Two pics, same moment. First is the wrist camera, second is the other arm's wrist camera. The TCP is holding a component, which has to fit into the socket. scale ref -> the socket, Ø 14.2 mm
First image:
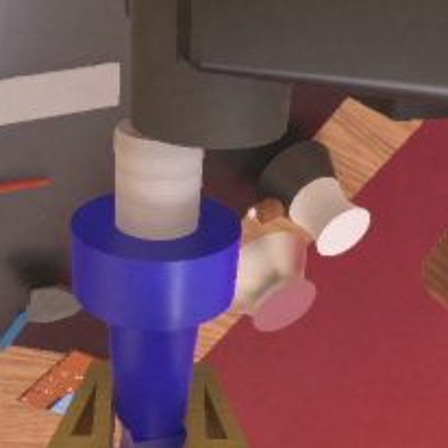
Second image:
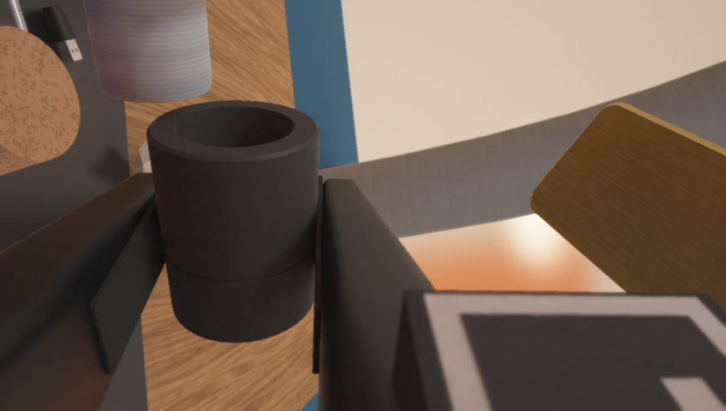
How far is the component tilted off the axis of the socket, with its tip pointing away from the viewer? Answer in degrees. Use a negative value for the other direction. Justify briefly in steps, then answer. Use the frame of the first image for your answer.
Tip at [159, 127]
50 mm back along its center line: [150, 395]
If it were straight, that would be at [151, 395]
The difference has a component of 0.0 px toward the viewer
At about 3.47 px/mm, that's 0.0 / 3.47 = 0.0 mm
Its back end leans asin(0.0 / 50) = 0° that way
Answer: 0

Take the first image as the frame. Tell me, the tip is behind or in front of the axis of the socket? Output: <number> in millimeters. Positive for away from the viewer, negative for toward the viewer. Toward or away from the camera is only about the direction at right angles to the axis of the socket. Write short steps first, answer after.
The first image: tip at [159, 127], socket at [207, 125]
The second image: tip at [158, 87], socket at [235, 124]
Let g be the gap along the axis, d the offset away from the first image's camera, and s the offset to the right in the first image
s ≈ -6.5 mm
In the first image it looks 0.7 mm out along the axis: 0.96 g - 0.28 d - 0.01 s = 0.7
In the second image it looks -9.1 mm across the axis (right is positive): -0.99 d + 0.13 s = -9.1
Solving: g = 3.1 mm, d = 8.3 mm
Answer: 8.3

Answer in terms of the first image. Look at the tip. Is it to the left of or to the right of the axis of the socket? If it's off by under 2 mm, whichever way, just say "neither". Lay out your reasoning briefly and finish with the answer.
Tip at [159, 127], socket at [207, 125]
Gap along the axis ≈ 3.1 mm
Pushed straight in, it lands at [160, 106]
Its miss has a component of 47.6 px to the left
Scale that way ≈ 7.36 px/mm
Offset = 47.6 / 7.36 = 6.5 mm
Answer: Left
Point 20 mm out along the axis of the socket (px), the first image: [197, 260]
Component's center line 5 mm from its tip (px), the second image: [152, 46]
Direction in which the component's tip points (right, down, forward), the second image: [-0.07, 0.88, 0.48]
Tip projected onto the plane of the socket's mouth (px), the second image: [161, 111]

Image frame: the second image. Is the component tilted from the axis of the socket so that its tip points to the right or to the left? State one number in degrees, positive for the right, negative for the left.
0

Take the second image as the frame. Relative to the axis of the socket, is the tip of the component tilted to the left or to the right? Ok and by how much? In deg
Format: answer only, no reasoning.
0 degrees
